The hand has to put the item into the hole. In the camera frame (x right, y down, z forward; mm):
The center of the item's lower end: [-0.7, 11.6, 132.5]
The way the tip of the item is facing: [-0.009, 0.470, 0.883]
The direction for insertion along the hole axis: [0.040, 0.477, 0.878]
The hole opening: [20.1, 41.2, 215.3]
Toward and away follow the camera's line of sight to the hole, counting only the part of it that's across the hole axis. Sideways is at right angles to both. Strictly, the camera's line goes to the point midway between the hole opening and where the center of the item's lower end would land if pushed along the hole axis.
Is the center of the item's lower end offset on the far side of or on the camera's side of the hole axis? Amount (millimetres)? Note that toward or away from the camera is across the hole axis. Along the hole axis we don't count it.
14.5 mm to the camera's side
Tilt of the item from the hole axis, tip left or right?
left
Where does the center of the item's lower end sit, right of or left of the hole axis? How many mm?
16.6 mm left
